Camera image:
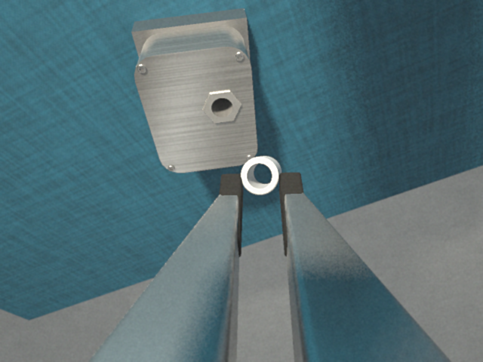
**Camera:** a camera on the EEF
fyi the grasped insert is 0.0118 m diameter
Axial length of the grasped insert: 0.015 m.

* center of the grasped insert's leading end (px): (264, 172)
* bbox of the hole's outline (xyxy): [211, 97, 232, 117]
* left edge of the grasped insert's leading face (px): (248, 175)
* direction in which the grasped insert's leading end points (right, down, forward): [0.17, -0.08, 0.98]
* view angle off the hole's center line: 29.0°
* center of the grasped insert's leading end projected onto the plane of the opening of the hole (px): (243, 78)

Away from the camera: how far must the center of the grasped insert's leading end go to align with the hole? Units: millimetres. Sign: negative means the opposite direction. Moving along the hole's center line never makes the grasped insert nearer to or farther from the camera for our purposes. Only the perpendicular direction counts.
15.1

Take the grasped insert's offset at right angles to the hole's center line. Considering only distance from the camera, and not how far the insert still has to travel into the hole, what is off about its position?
It is too close to the camera

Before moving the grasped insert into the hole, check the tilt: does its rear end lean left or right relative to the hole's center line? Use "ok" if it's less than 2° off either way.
left

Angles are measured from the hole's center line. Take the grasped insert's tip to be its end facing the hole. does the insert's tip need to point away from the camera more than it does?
no

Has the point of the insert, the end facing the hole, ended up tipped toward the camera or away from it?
Away from it

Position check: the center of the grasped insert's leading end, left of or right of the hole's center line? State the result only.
right
